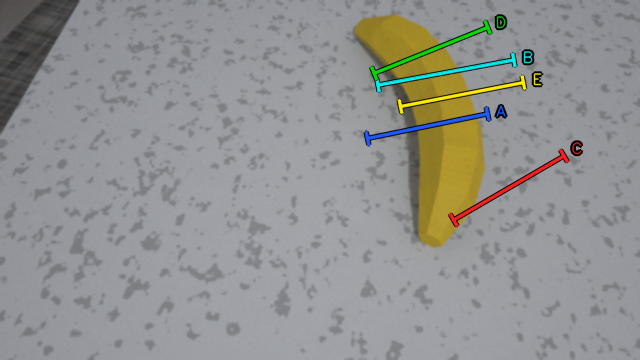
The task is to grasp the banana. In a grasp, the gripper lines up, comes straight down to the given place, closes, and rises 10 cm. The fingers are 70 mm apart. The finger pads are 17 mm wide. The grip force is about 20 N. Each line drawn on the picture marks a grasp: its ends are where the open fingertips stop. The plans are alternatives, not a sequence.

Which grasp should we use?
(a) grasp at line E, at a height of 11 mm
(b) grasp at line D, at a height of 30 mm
(a)
